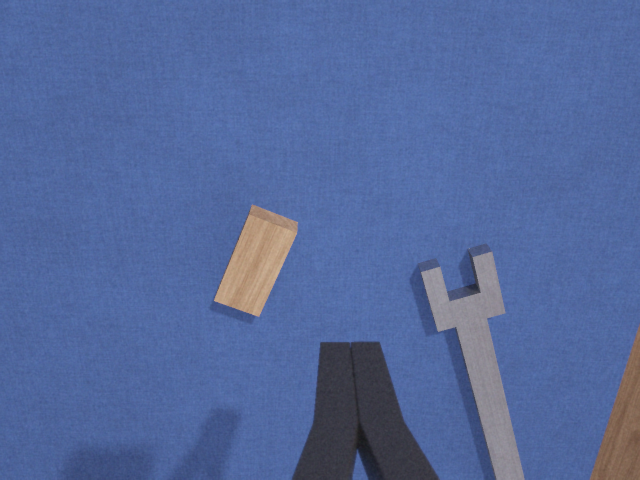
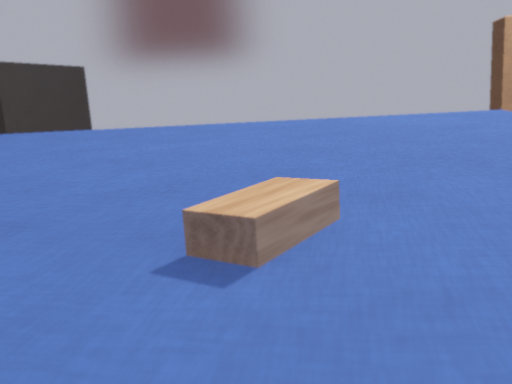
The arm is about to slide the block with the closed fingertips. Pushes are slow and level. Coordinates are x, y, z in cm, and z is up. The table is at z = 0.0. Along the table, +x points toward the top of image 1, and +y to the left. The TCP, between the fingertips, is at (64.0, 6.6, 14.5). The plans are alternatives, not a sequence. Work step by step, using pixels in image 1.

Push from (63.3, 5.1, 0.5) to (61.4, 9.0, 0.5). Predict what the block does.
Center of mass: (255, 261)
Path: (360, 201) to (286, 235)
Looking along the push, its line passes 0.6 cm right of the center of mass.
Pushing on the right turns it counterclockwise.
Answer: It slides, and turns counterclockwise by about 20° (seen from above).

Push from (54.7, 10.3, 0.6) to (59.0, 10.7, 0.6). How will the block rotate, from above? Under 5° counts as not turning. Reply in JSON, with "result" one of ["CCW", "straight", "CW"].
Center of mass: (255, 261)
Path: (267, 340) to (256, 275)
Looking along the push, its line passes 0.1 cm left of the center of mass.
That leaves almost no lever to turn it.
Answer: {"result": "straight"}
